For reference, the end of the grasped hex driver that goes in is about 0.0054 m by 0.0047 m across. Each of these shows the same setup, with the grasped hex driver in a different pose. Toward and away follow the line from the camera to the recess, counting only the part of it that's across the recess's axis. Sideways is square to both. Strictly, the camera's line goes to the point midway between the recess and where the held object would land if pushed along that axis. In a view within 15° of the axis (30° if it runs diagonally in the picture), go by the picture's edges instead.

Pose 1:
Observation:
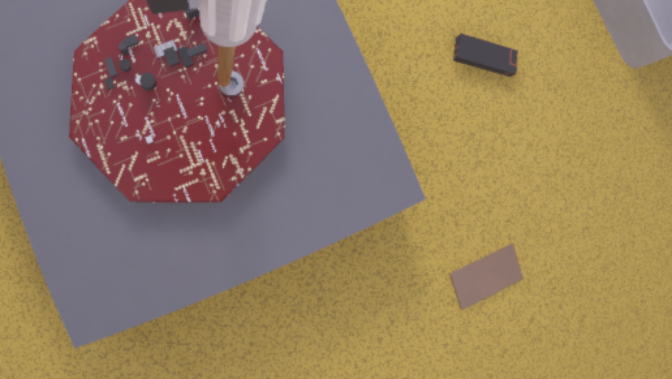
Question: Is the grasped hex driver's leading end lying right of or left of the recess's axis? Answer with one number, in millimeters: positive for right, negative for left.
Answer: -3.2

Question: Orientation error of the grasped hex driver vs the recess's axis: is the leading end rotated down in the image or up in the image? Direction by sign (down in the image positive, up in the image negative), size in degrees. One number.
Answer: 0

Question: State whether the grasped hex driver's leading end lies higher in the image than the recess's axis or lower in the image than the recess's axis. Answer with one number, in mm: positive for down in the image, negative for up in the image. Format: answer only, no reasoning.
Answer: 1.4
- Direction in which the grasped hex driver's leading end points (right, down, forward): [-0.09, 0.16, 0.98]

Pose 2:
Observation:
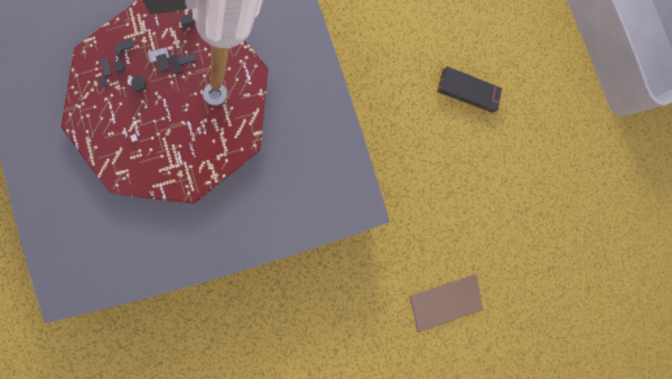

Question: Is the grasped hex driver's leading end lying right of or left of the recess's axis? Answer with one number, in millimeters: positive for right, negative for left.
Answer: 0.4

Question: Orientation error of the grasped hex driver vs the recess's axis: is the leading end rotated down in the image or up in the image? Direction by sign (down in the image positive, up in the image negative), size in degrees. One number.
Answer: 1

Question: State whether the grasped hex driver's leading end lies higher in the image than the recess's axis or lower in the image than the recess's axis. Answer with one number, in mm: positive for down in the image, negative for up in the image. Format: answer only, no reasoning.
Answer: 1.4
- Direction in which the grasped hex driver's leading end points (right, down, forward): [-0.12, 0.17, 0.98]

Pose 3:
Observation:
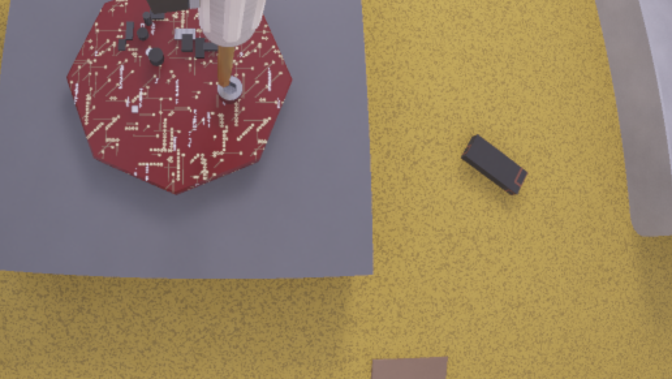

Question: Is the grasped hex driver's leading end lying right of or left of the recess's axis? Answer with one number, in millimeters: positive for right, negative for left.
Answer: -2.8

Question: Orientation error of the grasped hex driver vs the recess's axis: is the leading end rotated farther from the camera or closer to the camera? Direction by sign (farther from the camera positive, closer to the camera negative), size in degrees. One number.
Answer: 2

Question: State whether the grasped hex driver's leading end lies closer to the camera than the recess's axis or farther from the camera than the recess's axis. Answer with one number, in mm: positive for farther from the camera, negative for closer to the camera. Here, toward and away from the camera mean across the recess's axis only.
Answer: -0.3
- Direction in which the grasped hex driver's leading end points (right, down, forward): [-0.09, 0.16, 0.98]

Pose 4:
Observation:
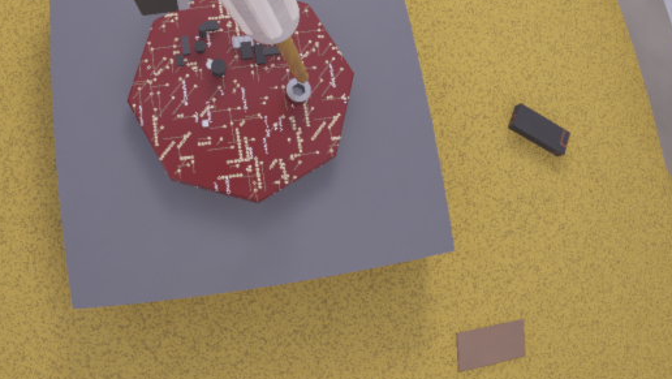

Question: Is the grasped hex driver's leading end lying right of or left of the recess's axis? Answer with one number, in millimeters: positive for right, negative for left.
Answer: -0.9

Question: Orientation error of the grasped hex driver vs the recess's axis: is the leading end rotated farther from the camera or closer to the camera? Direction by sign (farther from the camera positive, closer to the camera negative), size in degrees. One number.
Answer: 10

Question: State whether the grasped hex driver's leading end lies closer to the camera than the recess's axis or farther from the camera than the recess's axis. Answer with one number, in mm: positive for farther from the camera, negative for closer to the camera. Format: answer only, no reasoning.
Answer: 1.1
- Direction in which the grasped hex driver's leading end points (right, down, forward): [0.18, 0.15, 0.97]
